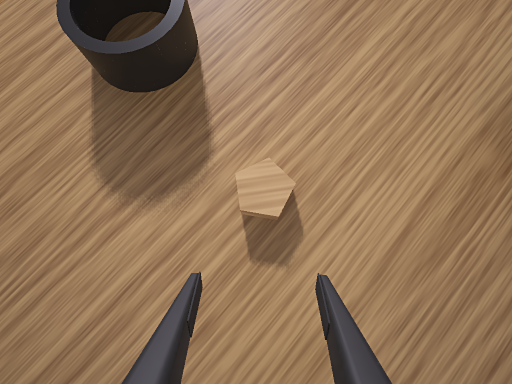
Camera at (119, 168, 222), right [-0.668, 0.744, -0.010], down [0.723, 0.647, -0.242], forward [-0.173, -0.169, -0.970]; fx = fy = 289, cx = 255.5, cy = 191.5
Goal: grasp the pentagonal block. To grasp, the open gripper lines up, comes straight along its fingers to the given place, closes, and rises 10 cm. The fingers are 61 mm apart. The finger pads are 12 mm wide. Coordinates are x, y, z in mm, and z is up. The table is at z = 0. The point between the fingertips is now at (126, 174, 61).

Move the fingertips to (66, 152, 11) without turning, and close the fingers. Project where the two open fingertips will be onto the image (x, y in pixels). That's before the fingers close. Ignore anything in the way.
(249, 194) and (331, 195)

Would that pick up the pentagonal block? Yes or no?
No
